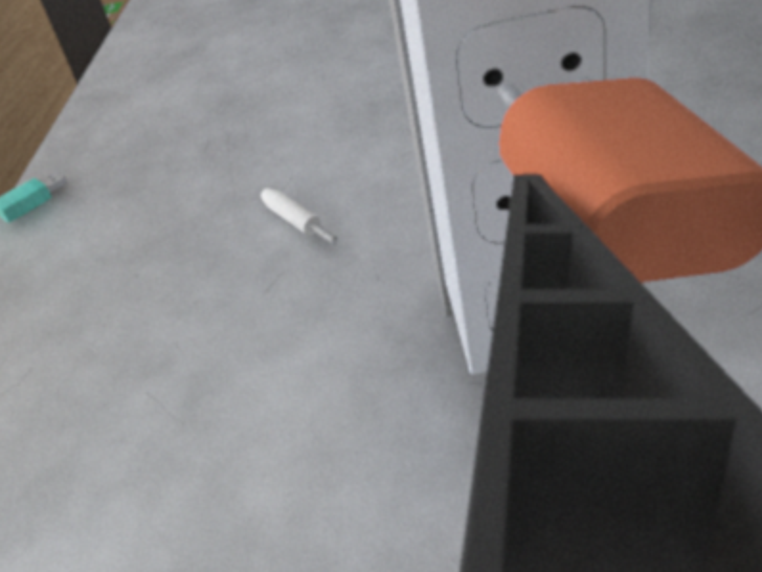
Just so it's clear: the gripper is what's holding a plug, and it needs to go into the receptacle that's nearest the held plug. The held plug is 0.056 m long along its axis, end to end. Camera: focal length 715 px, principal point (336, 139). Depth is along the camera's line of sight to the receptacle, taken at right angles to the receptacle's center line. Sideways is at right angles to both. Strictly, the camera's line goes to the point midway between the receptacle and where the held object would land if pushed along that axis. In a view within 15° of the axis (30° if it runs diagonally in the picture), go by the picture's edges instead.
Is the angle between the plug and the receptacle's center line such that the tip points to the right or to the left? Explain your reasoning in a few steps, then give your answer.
Tip at (544, 87)
50 mm back along its center line: (665, 213)
If it were straight, that would be at (632, 218)
The difference has a component of 30.7 px to the right
At about 6.03 px/mm, that's 30.7 / 6.03 = 5.1 mm
Its rear end leans asin(5.1 / 50) = 6° that way, so its tip points to the left
Answer: Left
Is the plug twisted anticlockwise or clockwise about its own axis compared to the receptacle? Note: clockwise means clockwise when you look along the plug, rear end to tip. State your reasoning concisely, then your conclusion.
Across its tip, its midline runs from (497, 91) to (590, 83)
Matched to the receptacle, that would run from (497, 100) to (591, 74)
So it's rolled about 11° clockwise
Answer: Clockwise
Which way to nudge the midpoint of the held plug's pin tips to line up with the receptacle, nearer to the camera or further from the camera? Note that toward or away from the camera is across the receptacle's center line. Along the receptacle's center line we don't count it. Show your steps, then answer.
Tip at (544, 87), receptacle at (532, 69)
Gap along the axis ≈ 8.0 mm
Pushed straight in, it lands at (534, 72)
Its miss has a component of 3.5 px further from the camera
Scale that way ≈ 3.52 px/mm
Offset = 3.5 / 3.52 = 1.0 mm
Answer: Nearer
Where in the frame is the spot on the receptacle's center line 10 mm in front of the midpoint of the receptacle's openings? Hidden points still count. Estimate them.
(544, 88)
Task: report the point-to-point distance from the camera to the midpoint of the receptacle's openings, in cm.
18.0 cm
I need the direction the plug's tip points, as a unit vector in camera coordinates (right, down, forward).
[-0.17, -0.50, 0.85]
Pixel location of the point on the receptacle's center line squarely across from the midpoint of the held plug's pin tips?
(542, 84)
